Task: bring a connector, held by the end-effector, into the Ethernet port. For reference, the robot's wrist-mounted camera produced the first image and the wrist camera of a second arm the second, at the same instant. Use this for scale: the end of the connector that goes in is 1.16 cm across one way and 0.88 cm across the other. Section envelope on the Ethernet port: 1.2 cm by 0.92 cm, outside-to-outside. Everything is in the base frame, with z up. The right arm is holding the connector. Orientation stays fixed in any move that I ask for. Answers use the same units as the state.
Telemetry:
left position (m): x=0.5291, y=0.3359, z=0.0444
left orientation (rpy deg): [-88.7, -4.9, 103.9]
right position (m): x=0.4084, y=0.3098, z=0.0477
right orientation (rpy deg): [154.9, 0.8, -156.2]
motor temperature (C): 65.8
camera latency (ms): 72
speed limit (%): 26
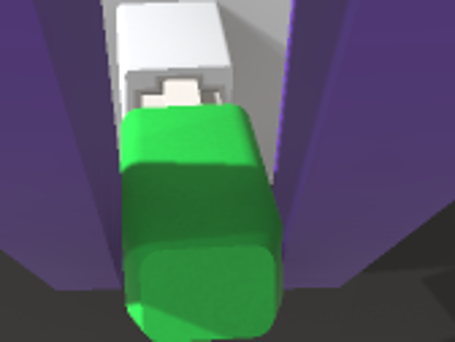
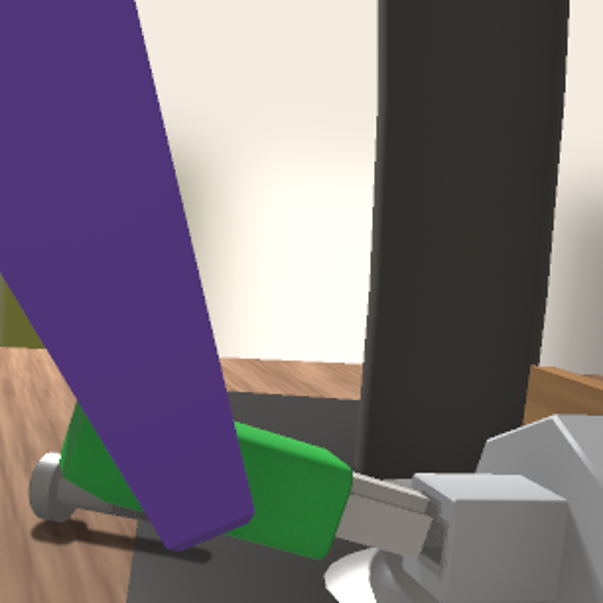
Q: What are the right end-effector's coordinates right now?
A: x=0.4084, y=0.3098, z=0.0477
